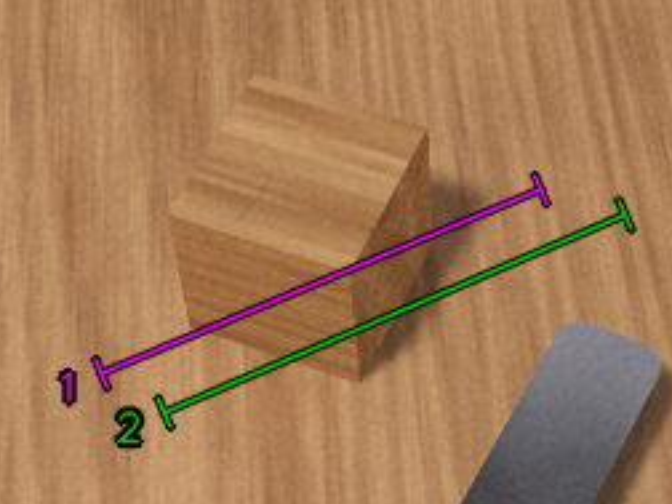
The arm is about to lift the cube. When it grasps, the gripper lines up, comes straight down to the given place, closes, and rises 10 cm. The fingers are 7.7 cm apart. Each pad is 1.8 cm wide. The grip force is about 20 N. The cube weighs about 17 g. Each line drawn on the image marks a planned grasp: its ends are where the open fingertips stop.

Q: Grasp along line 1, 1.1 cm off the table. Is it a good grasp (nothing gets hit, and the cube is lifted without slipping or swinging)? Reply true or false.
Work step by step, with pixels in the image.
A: Open fingertips: (101, 373) and (540, 189)
Way in: clear.
The fingers overlap it by 1.9 cm from their tips.
Width at the pads: 4.1 cm
Once gripped, the pads press on it about 15° from head-on.
Weight: about 17 g
Center of mass: (306, 228), 0.7 cm horizontally from the middle of where it's gripped
The pads can hold that.
Answer: true
